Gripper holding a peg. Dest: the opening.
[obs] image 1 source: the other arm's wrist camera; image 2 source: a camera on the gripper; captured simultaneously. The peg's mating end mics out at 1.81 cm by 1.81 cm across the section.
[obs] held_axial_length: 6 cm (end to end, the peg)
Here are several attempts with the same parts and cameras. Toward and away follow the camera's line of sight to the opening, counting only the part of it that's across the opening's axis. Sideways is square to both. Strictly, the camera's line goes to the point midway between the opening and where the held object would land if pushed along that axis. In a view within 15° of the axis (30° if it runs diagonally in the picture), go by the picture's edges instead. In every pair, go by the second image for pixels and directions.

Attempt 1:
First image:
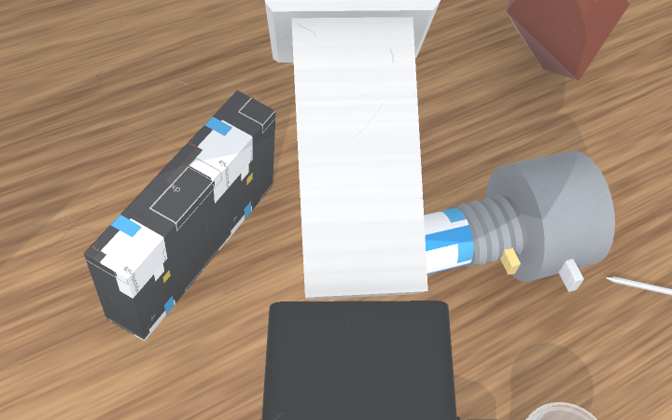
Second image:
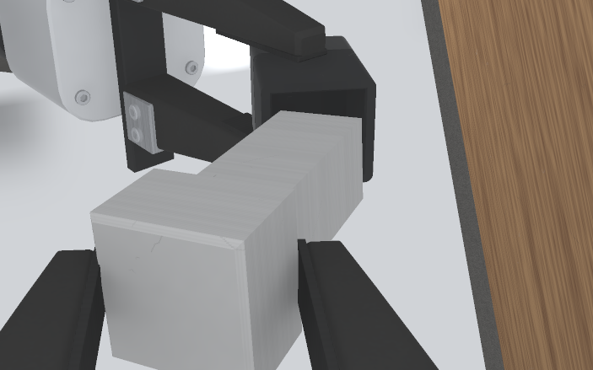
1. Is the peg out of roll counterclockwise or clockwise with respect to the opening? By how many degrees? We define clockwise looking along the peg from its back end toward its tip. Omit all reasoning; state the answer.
counterclockwise, 3 deg
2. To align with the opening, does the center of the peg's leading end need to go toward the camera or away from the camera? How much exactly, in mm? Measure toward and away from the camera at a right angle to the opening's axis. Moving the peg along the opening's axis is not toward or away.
toward, 0.3 mm
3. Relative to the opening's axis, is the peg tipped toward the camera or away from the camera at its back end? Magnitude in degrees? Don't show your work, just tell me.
toward, 14 deg
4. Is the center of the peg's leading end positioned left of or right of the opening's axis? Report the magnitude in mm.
left, 0.9 mm
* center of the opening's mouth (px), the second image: (318, 135)
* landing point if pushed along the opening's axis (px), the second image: (315, 137)

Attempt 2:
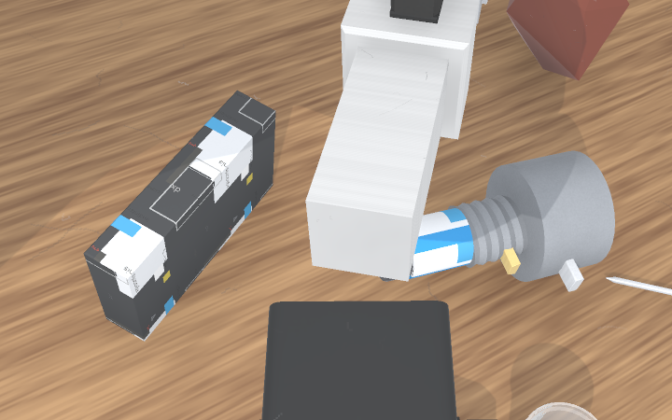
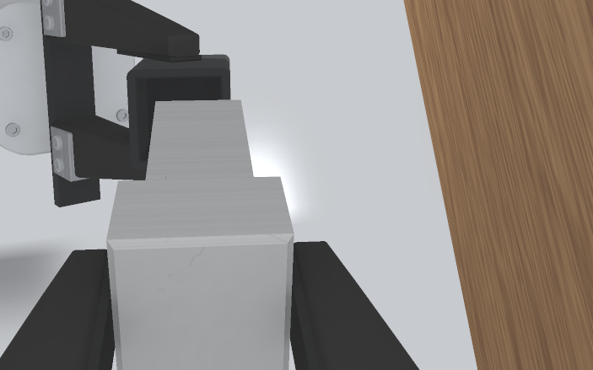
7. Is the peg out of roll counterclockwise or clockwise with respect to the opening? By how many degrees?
clockwise, 1 deg
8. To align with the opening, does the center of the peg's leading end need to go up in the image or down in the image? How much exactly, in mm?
0.0 mm
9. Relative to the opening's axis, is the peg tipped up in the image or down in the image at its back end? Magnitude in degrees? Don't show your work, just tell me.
down, 12 deg
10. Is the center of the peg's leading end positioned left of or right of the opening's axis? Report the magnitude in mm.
right, 5.7 mm
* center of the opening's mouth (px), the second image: (180, 119)
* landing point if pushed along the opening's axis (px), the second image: (203, 118)
